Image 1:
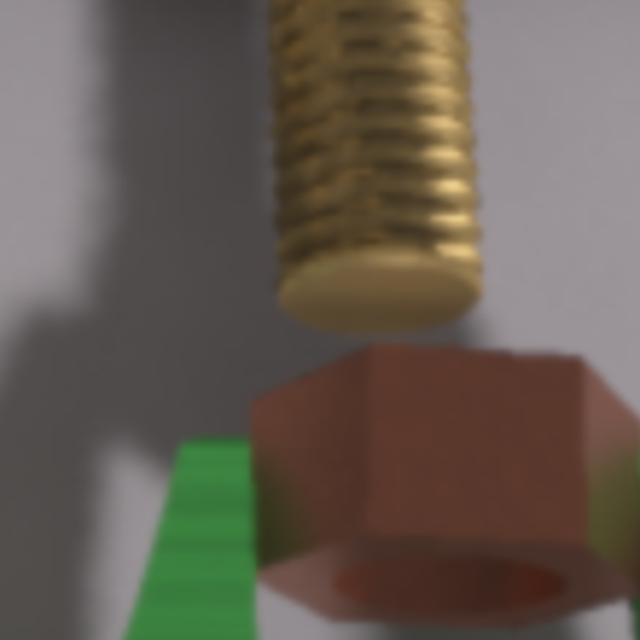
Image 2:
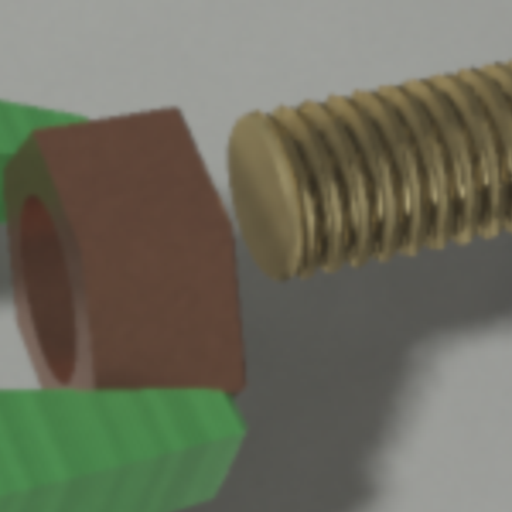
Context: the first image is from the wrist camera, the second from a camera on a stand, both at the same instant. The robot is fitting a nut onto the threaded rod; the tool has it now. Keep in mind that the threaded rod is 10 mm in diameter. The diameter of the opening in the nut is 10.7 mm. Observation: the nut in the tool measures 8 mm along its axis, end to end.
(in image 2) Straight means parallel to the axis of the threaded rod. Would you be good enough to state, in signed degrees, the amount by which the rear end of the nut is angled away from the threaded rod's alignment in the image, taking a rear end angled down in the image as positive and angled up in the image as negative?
-2°

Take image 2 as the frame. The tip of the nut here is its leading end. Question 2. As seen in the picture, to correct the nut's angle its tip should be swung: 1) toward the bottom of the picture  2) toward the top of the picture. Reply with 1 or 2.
2

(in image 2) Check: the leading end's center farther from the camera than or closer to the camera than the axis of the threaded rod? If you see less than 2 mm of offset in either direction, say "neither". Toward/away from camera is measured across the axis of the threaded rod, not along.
neither

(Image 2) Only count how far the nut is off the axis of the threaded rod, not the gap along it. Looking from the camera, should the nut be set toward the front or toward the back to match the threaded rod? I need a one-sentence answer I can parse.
It should be set toward the back.

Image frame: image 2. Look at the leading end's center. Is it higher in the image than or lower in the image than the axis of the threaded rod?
lower

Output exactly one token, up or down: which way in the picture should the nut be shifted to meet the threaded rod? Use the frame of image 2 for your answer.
up

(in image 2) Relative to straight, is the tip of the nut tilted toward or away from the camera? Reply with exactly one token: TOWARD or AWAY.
TOWARD

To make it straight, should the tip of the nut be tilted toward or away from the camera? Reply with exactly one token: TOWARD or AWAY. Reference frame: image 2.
AWAY
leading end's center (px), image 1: (450, 406)
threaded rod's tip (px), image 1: (381, 301)
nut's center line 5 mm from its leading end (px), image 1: (449, 510)
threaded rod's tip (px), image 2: (257, 199)
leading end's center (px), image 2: (194, 264)
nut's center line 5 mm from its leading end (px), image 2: (108, 278)
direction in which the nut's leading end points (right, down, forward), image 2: [0.98, -0.15, 0.14]
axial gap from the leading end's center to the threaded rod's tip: 4.9 mm
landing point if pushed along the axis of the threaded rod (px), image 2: (277, 246)
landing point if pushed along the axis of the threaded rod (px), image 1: (445, 307)

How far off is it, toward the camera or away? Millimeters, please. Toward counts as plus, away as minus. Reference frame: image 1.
-1.1 mm

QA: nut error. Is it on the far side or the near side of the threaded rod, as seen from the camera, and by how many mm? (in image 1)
Far side, 1.1 mm
